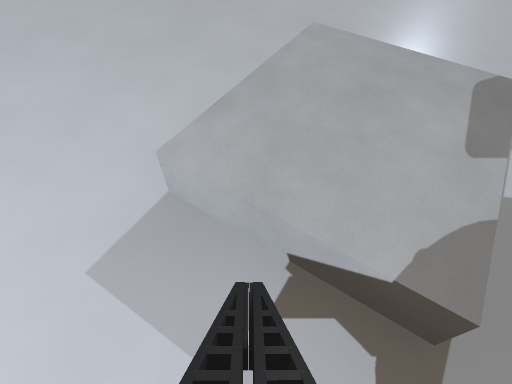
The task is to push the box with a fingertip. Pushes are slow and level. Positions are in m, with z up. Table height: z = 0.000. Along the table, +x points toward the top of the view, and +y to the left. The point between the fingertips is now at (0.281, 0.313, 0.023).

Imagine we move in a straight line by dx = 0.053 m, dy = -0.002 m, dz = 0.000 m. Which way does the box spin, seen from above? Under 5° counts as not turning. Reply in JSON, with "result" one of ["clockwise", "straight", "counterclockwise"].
{"result": "clockwise"}

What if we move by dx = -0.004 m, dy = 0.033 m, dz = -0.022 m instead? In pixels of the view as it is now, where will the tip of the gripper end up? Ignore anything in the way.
(170, 317)
